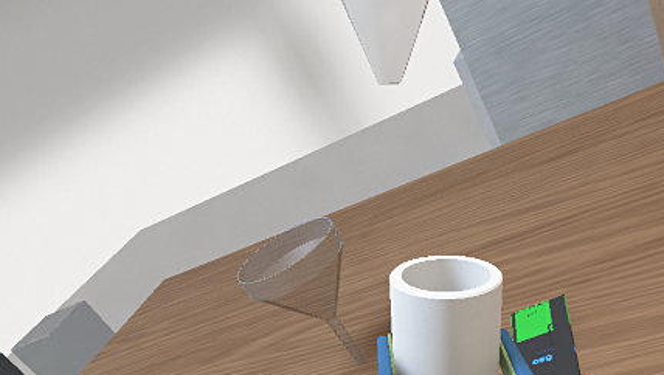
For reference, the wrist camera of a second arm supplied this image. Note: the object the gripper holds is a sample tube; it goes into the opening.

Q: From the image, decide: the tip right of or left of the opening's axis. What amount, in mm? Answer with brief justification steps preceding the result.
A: Tip at [389, 83], opening at [446, 274]
Gap along the axis ≈ 37.9 mm
Pushed straight in, it lands at [398, 298]
Its miss has a component of 48.2 px left
Scale that way ≈ 5.04 px/mm
Offset = 48.2 / 5.04 = 9.6 mm
=> Left, 9.6 mm
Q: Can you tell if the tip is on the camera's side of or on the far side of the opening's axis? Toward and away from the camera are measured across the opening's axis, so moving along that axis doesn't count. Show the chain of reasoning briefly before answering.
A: Tip at [389, 83], opening at [446, 274]
Gap along the axis ≈ 37.9 mm
Pushed straight in, it lands at [398, 298]
Its miss has a component of 22.9 px towards the camera
Scale that way ≈ 1.95 px/mm
Offset = 22.9 / 1.95 = 11.7 mm
=> Camera's side
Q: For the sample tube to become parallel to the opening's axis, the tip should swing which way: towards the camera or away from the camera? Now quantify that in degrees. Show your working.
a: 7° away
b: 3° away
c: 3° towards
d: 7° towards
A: If it were straight, the sample tube would be seen about 84° from end-on
It's seen about 87° from end-on
Its back end leans 87 - 84 = 3° away from the camera, so its tip points towards the camera
=> b
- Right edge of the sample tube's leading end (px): [401, 83]
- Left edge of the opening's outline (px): [401, 275]
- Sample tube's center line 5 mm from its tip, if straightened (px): [388, 50]
